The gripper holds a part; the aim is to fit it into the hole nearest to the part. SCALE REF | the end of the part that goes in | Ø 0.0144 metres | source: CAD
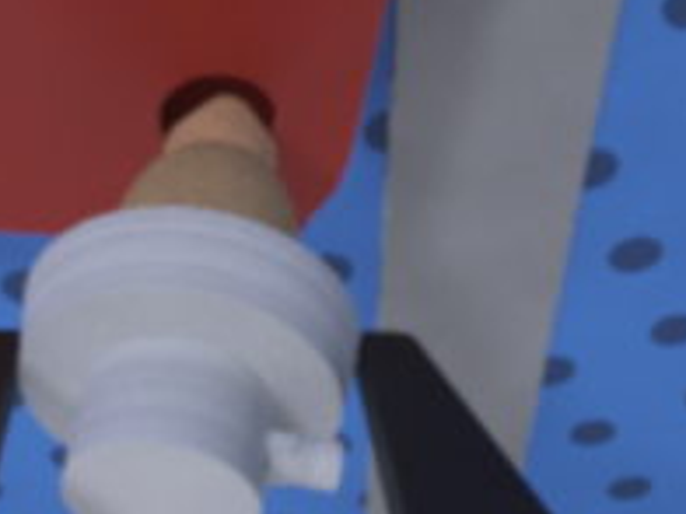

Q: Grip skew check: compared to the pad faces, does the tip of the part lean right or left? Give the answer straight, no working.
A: Right

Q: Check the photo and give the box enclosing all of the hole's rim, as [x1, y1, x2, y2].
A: [159, 76, 276, 164]

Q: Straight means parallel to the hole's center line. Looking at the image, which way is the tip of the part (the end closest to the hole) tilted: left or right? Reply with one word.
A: right

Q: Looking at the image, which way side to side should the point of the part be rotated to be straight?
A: Left

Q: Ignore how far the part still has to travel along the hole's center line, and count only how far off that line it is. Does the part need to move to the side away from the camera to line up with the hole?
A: Yes

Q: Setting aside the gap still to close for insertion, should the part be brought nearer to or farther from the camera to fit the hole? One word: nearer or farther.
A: farther

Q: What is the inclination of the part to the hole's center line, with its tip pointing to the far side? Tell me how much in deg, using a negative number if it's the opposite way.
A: 0

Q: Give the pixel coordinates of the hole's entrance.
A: (217, 121)

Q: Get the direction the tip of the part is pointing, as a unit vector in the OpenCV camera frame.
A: [0.13, -0.70, 0.70]

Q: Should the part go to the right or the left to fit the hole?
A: It should go to the left.

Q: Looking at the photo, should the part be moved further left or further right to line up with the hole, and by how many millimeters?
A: Further left, 1 mm

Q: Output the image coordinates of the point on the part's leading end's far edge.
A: (228, 133)

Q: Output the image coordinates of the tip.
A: (228, 115)

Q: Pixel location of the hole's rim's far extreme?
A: (218, 164)

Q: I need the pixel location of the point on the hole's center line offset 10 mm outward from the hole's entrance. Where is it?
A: (218, 172)

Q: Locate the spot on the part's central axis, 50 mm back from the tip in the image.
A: (173, 423)

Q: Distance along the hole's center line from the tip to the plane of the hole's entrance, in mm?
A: 1 mm
